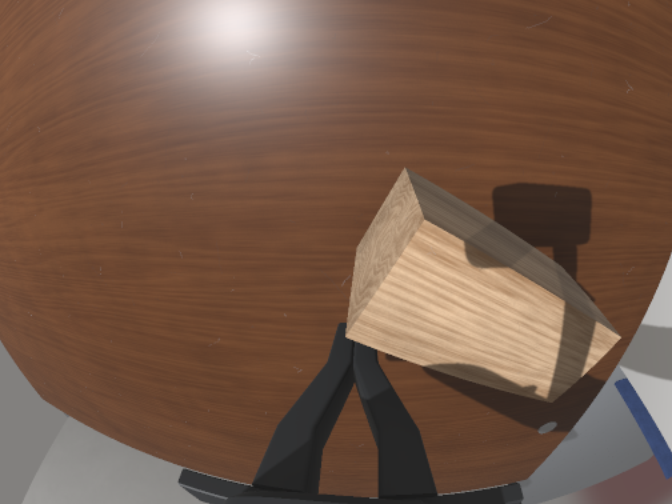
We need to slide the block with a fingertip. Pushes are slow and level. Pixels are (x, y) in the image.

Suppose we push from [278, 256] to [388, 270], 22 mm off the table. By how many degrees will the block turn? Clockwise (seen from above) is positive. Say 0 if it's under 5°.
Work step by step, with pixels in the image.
In the image, it goes mostly right.
The center of mass is at [488, 293]. Projected to the push's height, it's at [482, 280].
The push's line passes through the center of mass.
Pushing right, through the center of mass, slides it with almost no turn.
Answer: 0
